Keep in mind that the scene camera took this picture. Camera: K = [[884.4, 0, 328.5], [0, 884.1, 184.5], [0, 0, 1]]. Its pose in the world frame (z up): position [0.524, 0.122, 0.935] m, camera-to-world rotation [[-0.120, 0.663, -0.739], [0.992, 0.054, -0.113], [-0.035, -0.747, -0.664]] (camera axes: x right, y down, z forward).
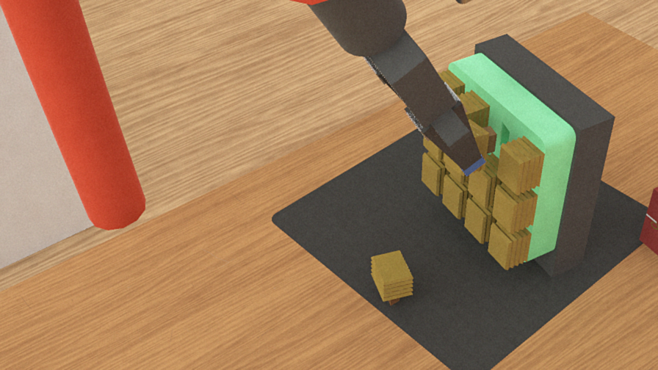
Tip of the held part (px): (492, 140)
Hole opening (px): (504, 136)
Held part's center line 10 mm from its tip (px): (481, 143)
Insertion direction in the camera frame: [0.88, -0.33, 0.33]
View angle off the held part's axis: 56°
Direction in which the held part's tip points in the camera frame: [0.89, -0.23, 0.40]
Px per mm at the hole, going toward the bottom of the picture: 1.3
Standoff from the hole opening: 12.2 mm
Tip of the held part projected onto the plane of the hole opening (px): (506, 135)
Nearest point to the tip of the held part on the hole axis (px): (491, 141)
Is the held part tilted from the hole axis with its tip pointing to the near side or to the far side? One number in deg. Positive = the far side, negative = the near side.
5
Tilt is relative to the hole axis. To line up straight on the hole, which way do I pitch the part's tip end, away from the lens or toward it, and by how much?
Toward the lens, 5°
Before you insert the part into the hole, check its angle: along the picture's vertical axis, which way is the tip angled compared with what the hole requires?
Down
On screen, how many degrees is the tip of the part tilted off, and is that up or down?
5°, down
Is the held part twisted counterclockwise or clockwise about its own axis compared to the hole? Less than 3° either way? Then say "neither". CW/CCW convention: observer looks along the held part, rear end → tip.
Counterclockwise
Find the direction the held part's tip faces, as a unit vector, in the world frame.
[-0.56, 0.82, -0.12]
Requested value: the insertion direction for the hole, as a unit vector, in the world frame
[-0.57, 0.82, 0.00]
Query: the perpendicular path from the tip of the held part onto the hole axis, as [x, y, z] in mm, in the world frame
[-1.3, -0.9, -2.4]
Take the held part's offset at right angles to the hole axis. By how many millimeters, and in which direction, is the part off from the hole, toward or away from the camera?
2.8 mm toward the camera
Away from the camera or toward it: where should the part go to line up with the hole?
Away from it
